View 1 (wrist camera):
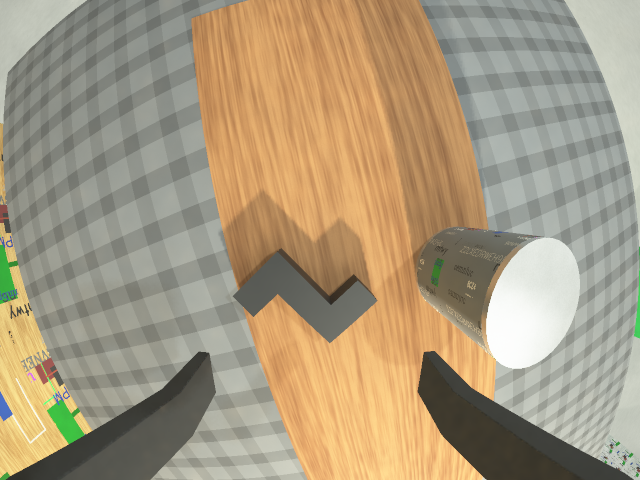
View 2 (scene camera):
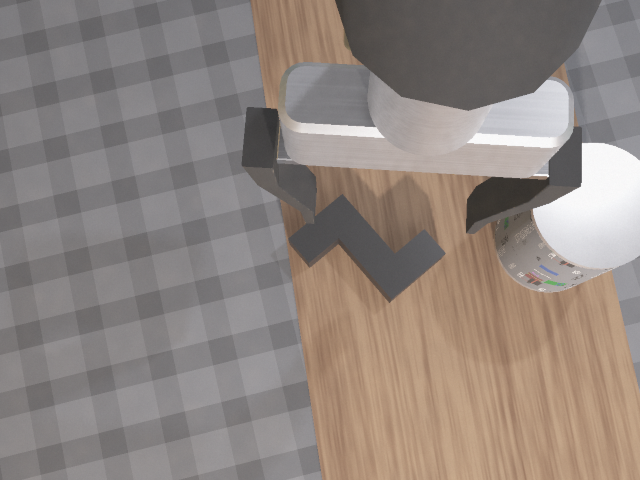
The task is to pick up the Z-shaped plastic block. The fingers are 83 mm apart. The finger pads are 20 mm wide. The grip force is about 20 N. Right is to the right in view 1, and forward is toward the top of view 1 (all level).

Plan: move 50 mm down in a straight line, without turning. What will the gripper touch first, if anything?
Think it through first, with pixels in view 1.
Path of the gripper's tip: [316, 379] to [316, 329]
Height above the table: 128 mm to 78 mm
Nothing is in the way.
Answer: Nothing
